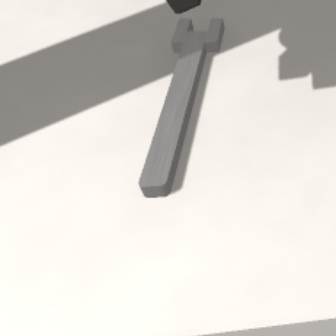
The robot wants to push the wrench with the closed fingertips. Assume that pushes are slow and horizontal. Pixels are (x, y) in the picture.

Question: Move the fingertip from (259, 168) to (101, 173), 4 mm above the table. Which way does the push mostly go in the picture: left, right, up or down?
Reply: left

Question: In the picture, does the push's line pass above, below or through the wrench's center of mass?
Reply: Below it

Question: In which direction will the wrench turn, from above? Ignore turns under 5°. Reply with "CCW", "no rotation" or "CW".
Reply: CW
